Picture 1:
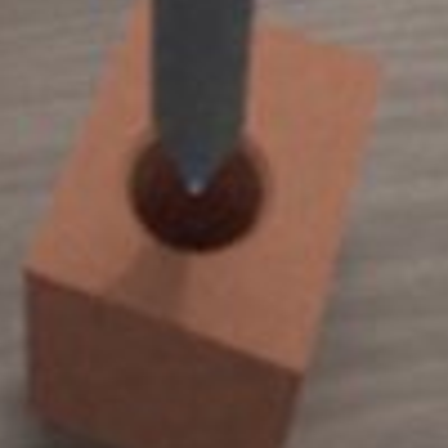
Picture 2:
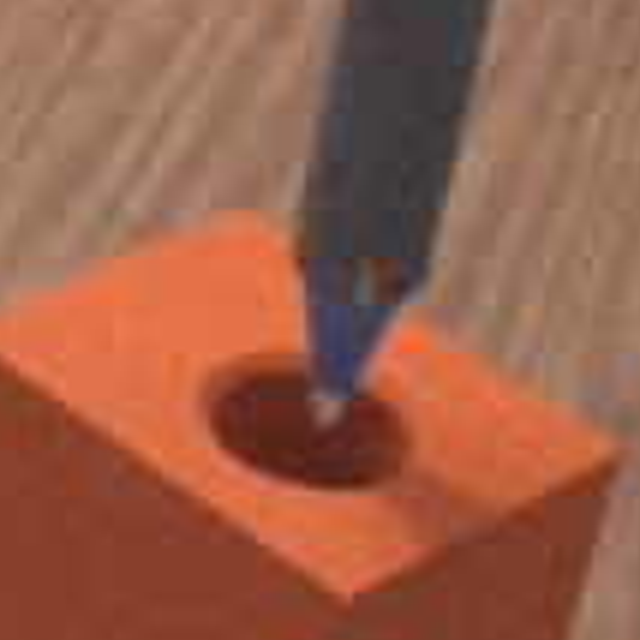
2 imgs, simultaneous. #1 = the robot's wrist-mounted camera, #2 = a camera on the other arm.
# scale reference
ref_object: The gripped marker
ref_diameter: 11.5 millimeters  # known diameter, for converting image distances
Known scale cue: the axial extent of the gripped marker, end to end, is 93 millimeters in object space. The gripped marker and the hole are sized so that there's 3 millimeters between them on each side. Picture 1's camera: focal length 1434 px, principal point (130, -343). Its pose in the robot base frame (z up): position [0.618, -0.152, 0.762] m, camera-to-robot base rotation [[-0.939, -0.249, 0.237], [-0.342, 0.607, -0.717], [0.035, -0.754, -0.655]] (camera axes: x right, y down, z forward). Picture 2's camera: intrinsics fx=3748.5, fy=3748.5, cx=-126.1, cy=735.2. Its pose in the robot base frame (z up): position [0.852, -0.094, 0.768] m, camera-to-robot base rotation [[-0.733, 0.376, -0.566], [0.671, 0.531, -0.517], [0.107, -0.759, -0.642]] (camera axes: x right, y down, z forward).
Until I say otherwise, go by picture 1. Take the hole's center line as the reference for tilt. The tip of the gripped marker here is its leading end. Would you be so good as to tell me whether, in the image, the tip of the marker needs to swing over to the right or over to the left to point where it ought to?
It needs to swing 2° over to the left.

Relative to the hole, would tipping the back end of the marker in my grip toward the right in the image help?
Yes
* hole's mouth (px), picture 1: (196, 183)
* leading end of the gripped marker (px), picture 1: (195, 188)
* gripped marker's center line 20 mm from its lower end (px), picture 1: (198, 103)
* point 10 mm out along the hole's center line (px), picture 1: (201, 142)
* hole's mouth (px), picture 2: (315, 418)
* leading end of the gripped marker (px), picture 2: (324, 421)
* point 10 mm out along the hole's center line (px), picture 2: (337, 320)
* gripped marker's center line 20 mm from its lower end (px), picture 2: (367, 225)
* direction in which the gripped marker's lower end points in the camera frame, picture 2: [-0.09, 0.73, 0.67]
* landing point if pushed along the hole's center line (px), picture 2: (323, 423)
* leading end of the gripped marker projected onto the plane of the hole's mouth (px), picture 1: (195, 189)
